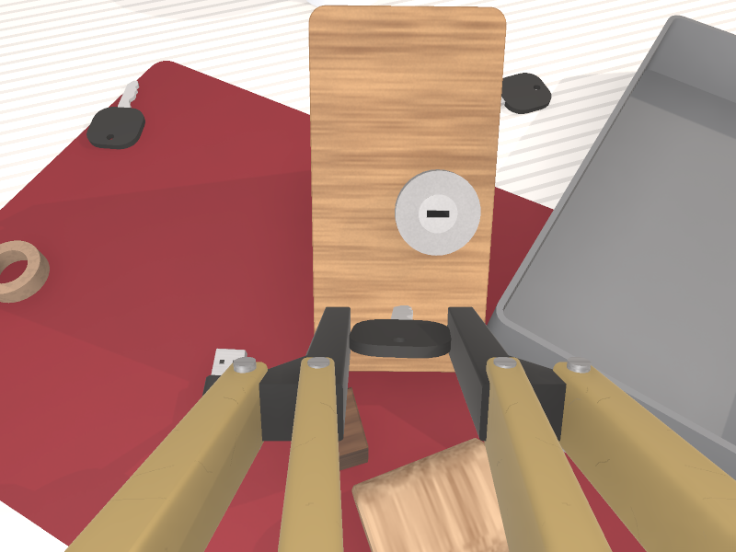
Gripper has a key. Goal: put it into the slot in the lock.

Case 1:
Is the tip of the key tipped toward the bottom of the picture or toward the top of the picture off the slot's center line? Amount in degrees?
down, 6°
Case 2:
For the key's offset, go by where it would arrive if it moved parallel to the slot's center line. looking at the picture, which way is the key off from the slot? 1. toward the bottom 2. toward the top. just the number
1
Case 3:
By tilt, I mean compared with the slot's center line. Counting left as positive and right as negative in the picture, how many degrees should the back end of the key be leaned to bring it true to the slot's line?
-6°
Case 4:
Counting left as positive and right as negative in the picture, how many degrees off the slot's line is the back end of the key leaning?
6°
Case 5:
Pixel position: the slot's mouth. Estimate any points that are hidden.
(438, 214)
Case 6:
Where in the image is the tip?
(404, 308)
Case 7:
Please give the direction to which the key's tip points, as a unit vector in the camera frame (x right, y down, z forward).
[0.10, -0.16, 0.98]
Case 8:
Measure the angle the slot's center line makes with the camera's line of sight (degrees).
12°
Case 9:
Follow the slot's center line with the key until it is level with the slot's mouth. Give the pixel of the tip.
(403, 300)
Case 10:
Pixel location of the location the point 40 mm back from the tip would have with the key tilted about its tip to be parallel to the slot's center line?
(414, 357)
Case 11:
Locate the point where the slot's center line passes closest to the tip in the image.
(441, 218)
